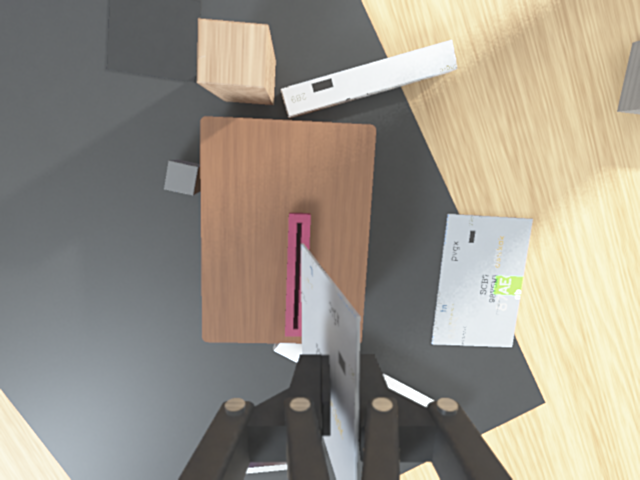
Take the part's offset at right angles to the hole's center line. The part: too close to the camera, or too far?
Too far
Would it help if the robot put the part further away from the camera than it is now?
No
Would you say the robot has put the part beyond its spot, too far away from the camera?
Yes
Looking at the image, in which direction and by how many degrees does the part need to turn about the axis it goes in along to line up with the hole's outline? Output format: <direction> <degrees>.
clockwise 2
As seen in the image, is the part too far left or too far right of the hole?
Too far right
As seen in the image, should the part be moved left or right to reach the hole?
Left
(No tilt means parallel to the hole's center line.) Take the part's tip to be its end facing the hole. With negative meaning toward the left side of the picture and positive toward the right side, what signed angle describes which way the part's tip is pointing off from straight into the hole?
-7°
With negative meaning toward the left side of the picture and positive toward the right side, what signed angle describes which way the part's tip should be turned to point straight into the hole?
+7°
